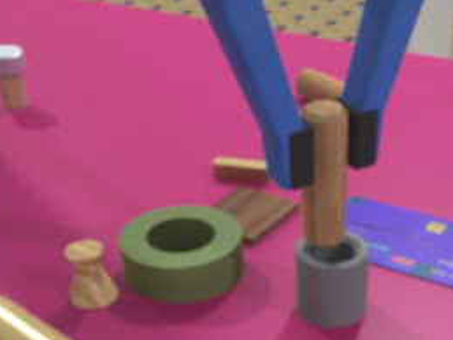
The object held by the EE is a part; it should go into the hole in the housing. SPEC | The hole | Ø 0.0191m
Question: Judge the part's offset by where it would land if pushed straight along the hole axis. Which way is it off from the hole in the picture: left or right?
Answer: Left

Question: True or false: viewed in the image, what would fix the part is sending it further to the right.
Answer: True

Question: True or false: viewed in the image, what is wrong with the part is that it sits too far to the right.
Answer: False
